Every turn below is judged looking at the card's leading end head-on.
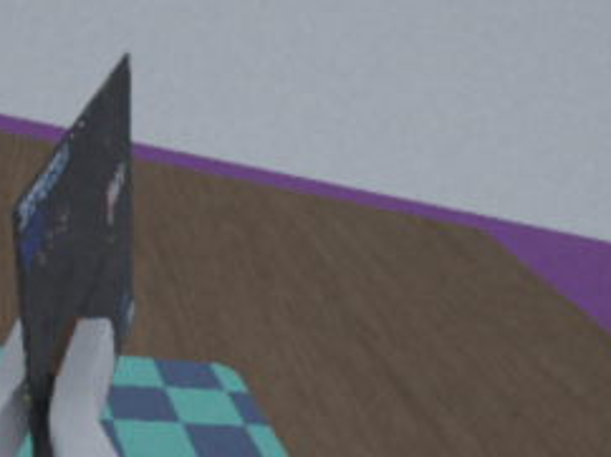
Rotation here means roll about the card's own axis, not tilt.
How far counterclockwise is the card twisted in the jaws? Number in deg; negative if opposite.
4

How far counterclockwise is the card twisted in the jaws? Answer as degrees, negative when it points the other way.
4
